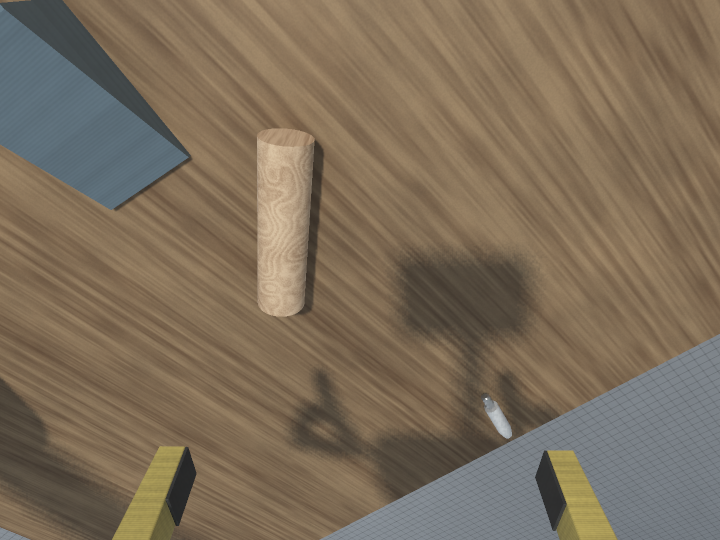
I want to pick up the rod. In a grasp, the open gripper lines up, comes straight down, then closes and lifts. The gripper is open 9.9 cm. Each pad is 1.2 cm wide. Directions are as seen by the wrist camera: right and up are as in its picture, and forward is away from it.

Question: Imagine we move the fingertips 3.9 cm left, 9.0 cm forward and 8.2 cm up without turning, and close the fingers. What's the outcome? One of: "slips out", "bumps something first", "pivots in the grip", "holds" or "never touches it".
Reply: holds

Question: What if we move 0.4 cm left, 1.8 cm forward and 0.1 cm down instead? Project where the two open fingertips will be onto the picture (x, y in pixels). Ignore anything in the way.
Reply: (201, 439) and (506, 442)

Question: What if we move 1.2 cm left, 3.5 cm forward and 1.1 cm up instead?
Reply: (195, 389) and (469, 391)

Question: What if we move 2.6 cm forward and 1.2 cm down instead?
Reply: (220, 463) and (509, 467)

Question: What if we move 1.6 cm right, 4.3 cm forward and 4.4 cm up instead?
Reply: (275, 298) and (537, 300)

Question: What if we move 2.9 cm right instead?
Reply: (292, 460) and (639, 463)
